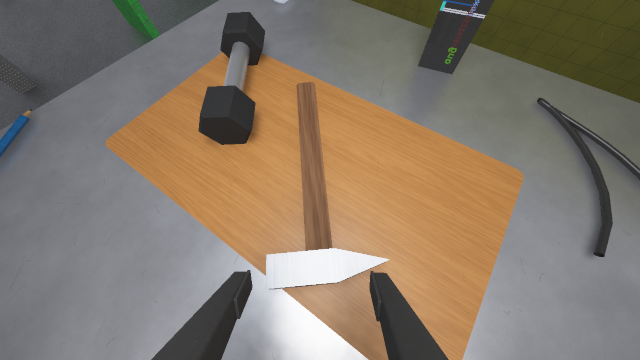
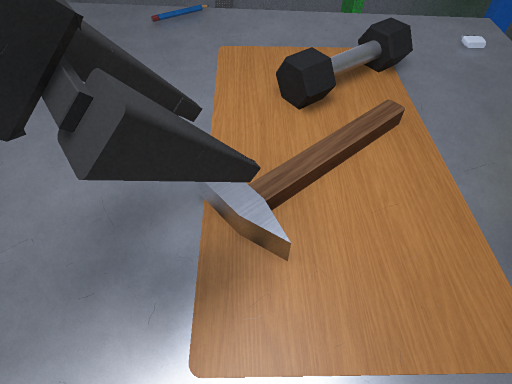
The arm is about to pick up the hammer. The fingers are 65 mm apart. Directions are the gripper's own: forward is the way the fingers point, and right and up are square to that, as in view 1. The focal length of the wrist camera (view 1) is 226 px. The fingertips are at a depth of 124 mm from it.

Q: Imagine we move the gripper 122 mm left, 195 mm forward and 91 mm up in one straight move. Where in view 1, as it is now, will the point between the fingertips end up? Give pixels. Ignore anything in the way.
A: [222, 106]

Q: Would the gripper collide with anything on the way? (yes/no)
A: yes

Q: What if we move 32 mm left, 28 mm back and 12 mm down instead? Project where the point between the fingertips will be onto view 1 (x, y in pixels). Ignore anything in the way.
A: [236, 344]

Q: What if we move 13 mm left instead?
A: [286, 278]
